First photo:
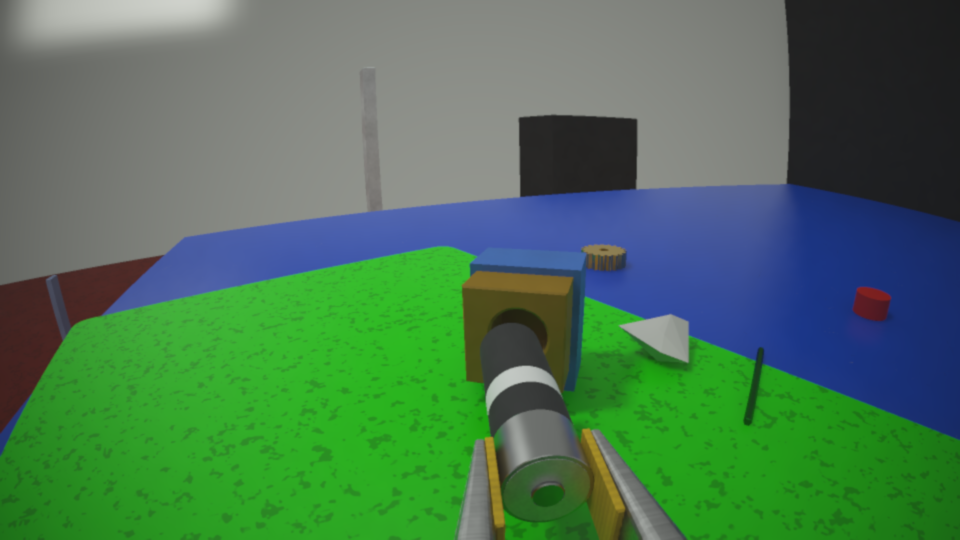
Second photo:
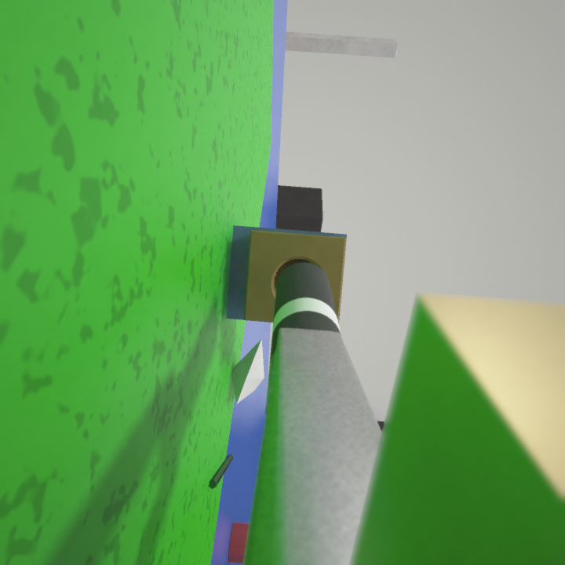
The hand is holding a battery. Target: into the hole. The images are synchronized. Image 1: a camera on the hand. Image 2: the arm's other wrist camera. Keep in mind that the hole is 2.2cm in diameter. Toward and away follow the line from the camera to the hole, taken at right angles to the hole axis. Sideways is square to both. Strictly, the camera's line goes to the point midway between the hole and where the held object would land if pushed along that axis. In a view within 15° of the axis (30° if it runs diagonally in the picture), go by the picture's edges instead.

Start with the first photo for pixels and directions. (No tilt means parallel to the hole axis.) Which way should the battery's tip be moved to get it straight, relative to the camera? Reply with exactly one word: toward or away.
toward
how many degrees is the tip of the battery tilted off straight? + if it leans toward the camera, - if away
-10°
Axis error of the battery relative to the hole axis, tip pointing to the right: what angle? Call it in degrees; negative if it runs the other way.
-18
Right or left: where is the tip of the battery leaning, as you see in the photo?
left
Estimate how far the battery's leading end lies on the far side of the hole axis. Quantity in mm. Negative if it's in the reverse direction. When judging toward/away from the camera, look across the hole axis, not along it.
-1.1
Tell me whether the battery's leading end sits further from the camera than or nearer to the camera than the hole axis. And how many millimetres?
Nearer, 1.1 mm
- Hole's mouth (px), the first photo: [518, 337]
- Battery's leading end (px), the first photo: [509, 350]
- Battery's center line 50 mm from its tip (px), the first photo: [533, 437]
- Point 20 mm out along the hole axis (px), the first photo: [504, 362]
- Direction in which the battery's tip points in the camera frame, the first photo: [-0.06, -0.28, 0.96]
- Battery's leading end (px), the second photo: [302, 286]
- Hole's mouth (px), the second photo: [298, 284]
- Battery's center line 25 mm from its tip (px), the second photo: [304, 317]
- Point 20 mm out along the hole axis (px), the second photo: [300, 287]
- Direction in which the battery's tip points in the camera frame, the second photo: [0.04, -0.40, 0.91]
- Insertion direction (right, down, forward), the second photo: [0.03, -0.05, 1.00]
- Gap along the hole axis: 12.9 mm
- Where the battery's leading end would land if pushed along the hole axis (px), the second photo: [301, 284]
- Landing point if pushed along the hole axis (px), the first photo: [518, 334]
